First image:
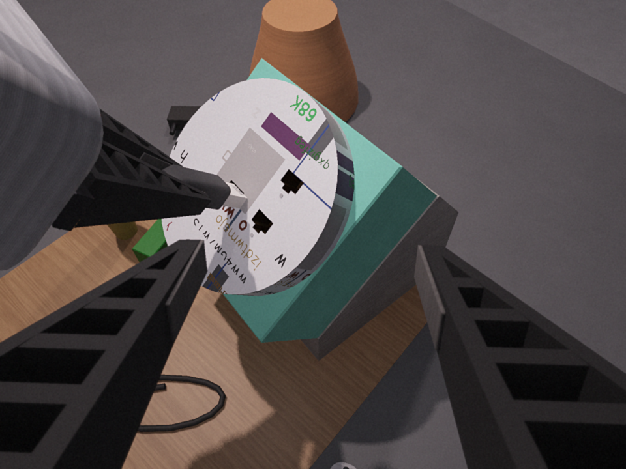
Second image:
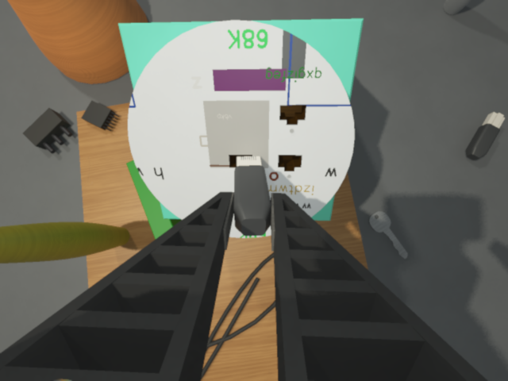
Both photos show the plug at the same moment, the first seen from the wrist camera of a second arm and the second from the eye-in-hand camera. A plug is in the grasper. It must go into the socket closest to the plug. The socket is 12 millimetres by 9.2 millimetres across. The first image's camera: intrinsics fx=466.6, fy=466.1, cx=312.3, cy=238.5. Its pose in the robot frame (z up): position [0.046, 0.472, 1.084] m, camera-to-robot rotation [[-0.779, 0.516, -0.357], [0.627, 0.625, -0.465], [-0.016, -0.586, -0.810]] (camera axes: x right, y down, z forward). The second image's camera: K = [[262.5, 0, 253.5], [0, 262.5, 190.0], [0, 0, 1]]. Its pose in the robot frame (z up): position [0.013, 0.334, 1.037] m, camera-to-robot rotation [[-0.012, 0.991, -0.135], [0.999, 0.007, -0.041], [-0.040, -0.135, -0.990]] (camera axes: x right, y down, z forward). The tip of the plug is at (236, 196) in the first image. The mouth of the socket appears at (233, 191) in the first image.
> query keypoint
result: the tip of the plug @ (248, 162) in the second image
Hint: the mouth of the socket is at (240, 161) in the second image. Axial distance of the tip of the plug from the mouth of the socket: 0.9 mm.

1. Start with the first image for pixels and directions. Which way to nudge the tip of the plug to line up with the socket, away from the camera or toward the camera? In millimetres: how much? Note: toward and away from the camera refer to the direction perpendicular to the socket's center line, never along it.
Away, 4 mm

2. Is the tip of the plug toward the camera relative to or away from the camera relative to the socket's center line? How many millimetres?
Toward, 4 mm

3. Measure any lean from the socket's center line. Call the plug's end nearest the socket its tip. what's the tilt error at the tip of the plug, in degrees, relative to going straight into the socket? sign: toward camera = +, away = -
-4°

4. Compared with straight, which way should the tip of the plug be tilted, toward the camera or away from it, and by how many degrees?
Toward the camera, 4°

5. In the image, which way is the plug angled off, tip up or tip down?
Tip up

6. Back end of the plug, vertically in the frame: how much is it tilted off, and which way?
5°, down
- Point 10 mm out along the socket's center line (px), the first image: (220, 187)
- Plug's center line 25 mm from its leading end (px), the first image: (203, 189)
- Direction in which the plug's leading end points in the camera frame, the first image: [0.47, 0.03, 0.88]
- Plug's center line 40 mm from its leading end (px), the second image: (252, 210)
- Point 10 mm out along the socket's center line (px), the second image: (239, 169)
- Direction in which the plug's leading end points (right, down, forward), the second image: [-0.06, -0.56, 0.83]
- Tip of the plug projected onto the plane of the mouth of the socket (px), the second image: (248, 161)
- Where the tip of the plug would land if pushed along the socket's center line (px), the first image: (238, 196)

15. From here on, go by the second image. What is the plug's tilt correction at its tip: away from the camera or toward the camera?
The tip needs 3° away from the camera.

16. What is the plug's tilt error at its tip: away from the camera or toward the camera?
The tip is off by 3° toward the camera.
